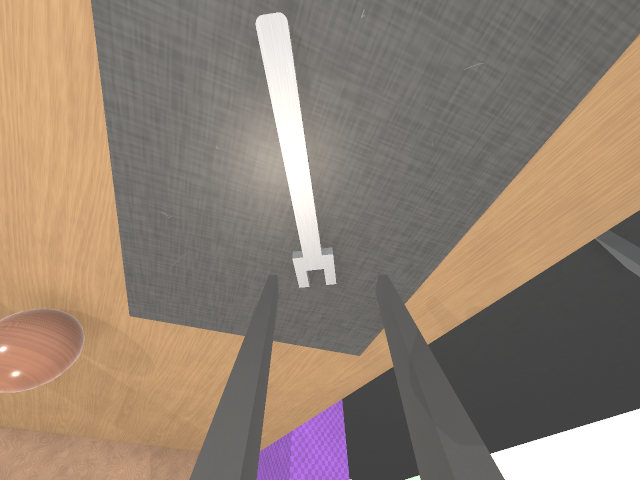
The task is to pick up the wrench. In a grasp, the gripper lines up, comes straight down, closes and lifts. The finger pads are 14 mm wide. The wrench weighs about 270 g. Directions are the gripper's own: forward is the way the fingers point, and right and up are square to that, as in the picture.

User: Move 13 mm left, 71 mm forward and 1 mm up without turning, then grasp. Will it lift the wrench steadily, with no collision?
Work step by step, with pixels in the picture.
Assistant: Open fingertips: [271, 214] and [341, 214]
Their height above the table: 6 mm
Way in: clear.
The fingers overlap it by 3 mm from their tips.
Width at the pads: 17 mm
Once gripped, the pads press on it head-on.
Weight: about 270 g
Center of mass: [303, 201], 11 mm horizontally from the middle of where it's gripped
The pads can hold that.
Answer: Yes
